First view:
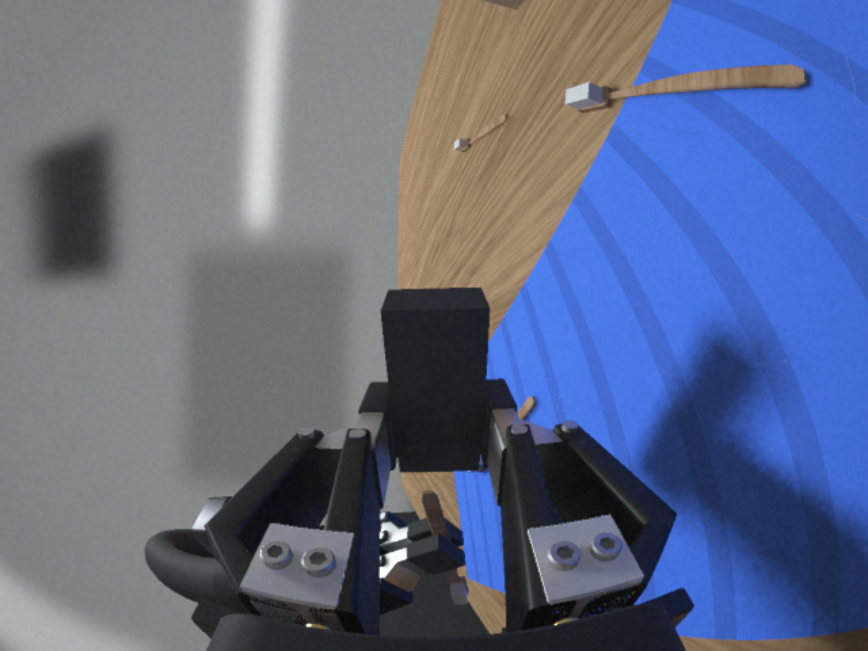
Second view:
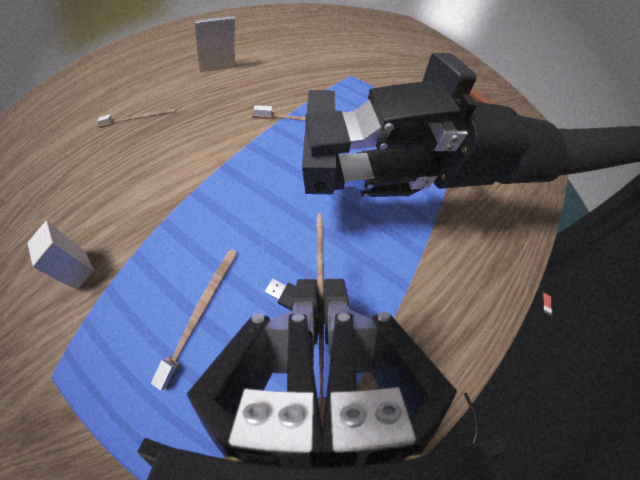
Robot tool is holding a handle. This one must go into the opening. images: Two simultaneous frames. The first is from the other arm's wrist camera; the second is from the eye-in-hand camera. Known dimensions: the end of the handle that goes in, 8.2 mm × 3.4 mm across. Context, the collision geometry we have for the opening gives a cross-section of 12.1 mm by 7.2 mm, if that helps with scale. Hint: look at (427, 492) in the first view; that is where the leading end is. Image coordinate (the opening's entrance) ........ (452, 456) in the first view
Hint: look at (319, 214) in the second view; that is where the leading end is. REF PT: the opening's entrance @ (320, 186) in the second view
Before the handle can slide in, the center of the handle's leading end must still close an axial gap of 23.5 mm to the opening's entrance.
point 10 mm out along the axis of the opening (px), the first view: (452, 472)
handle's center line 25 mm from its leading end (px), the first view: (436, 521)
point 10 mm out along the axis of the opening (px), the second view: (319, 201)
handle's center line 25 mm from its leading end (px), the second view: (320, 262)
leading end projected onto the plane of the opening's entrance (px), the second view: (321, 177)
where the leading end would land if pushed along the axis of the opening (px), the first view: (425, 458)
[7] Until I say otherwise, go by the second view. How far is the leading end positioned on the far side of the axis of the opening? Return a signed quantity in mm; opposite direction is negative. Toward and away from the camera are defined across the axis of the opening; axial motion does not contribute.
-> -11
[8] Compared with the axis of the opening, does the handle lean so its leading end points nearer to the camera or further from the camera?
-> nearer
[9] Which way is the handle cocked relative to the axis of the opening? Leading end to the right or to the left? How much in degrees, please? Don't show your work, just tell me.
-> left, 2.4°
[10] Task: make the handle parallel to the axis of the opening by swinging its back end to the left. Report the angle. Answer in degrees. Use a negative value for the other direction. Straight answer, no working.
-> 2.4
